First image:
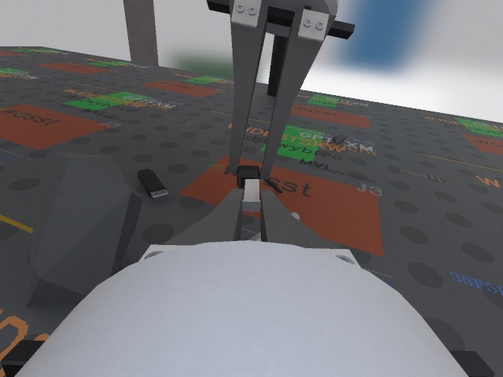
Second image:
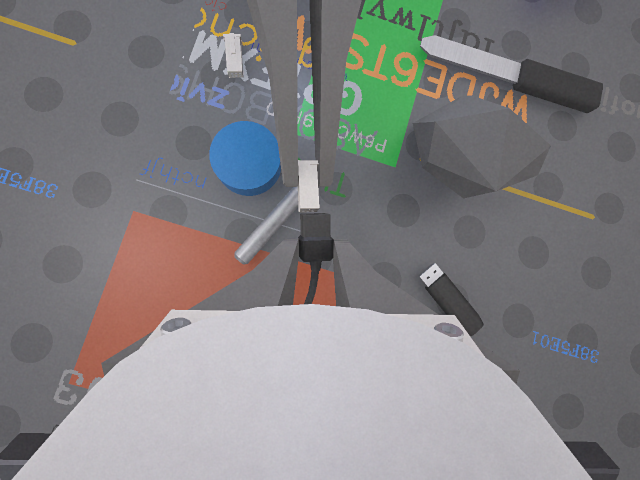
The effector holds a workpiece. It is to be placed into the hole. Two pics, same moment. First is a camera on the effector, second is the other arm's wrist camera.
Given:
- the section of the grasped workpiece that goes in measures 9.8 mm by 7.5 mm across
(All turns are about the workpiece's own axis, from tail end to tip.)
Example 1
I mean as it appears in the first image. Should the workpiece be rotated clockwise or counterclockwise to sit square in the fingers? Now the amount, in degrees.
0°

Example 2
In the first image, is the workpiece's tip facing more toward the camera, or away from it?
away
